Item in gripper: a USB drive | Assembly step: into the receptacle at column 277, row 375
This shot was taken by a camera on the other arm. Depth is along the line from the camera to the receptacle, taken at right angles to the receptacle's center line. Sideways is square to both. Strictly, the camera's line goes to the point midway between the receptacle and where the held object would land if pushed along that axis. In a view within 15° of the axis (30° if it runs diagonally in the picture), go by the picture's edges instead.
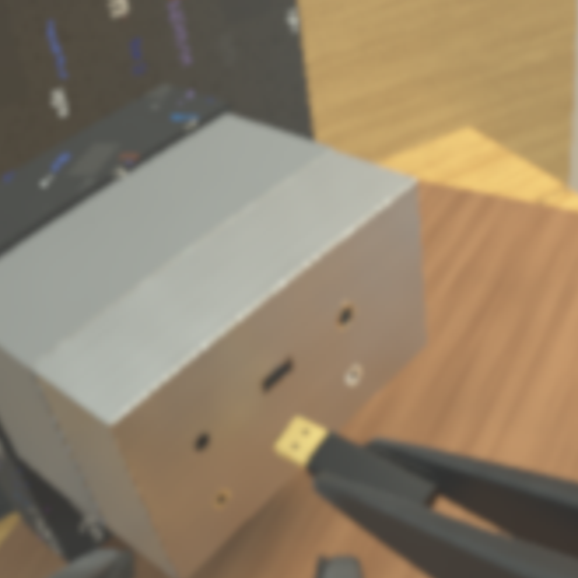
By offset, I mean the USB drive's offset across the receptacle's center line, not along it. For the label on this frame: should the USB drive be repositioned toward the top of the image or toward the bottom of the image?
Top
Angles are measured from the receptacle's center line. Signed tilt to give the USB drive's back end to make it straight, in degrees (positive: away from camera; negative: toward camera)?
-5°
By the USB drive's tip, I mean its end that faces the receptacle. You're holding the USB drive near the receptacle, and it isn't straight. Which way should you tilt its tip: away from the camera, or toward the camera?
away
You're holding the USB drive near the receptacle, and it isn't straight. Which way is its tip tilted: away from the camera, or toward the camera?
toward
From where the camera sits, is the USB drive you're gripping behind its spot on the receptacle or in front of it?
Behind
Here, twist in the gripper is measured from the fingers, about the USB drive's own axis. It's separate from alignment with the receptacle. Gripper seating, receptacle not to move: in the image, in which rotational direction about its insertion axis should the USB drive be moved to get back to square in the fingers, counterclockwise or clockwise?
Clockwise
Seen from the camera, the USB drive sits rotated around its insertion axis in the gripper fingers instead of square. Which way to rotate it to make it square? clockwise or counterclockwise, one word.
clockwise
